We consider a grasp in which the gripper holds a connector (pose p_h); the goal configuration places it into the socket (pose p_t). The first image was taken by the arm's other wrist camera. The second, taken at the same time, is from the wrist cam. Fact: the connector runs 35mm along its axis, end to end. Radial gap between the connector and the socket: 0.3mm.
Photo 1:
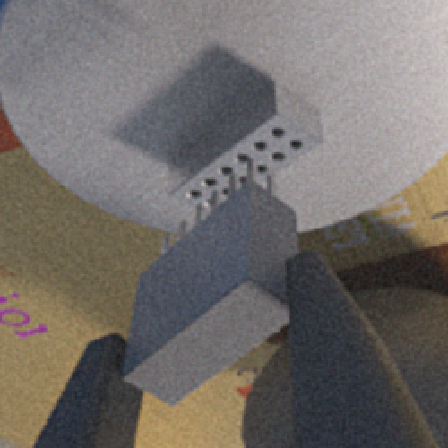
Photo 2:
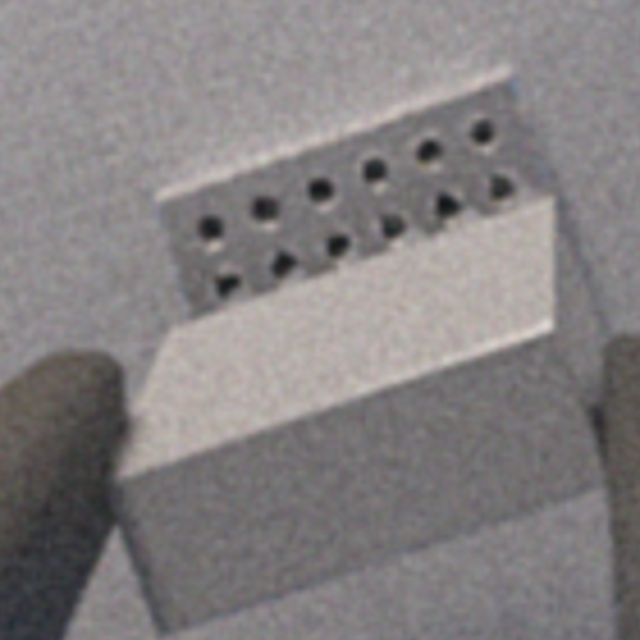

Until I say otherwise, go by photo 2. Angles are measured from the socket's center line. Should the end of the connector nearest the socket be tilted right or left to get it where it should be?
left
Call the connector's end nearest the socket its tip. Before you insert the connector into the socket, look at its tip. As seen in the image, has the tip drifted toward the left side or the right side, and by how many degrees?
The right side, 3 degrees
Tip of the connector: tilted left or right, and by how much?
Right by 3°
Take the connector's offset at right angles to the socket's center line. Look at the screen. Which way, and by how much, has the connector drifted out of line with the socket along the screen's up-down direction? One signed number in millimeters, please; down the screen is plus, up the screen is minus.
+4.2 mm
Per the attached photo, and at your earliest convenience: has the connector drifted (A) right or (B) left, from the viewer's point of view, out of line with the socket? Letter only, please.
A
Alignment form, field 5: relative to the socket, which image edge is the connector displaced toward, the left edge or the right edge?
Right edge
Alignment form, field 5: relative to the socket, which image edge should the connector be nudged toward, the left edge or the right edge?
Left edge
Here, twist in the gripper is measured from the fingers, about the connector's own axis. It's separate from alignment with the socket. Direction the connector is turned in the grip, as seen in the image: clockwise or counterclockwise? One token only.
counterclockwise
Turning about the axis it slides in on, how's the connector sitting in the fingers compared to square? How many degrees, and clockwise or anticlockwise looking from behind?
17 degrees anticlockwise
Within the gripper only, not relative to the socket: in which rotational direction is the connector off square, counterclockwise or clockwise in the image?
Counterclockwise
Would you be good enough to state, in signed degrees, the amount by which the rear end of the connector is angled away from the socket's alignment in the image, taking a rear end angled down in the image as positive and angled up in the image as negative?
+13°
